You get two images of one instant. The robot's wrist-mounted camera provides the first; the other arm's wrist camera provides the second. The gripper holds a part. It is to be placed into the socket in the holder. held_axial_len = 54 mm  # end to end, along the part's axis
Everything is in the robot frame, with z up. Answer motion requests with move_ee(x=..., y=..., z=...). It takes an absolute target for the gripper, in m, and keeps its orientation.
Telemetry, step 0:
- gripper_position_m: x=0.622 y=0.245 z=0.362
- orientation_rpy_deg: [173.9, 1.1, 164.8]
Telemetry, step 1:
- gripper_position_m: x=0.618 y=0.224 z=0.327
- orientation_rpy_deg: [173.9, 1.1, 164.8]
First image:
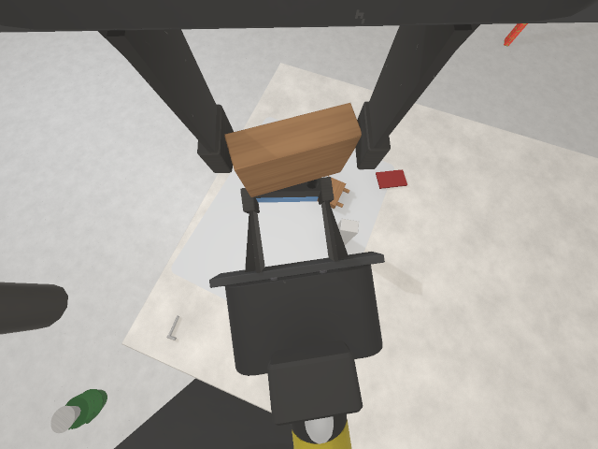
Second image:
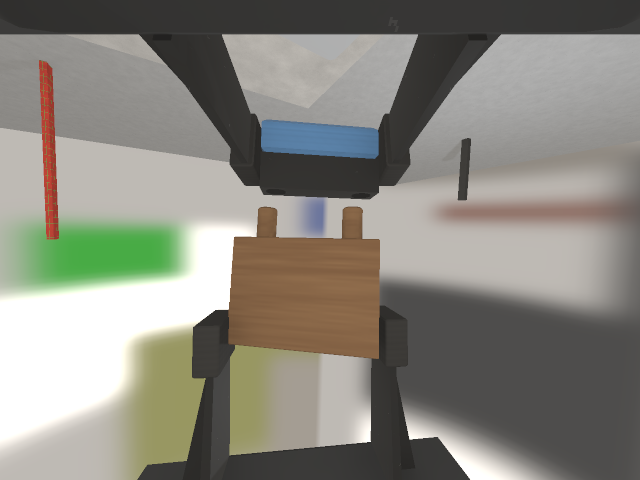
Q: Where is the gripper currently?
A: x=0.618 y=0.224 z=0.327
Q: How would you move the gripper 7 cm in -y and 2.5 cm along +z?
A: move_ee(x=0.618, y=0.154, z=0.352)
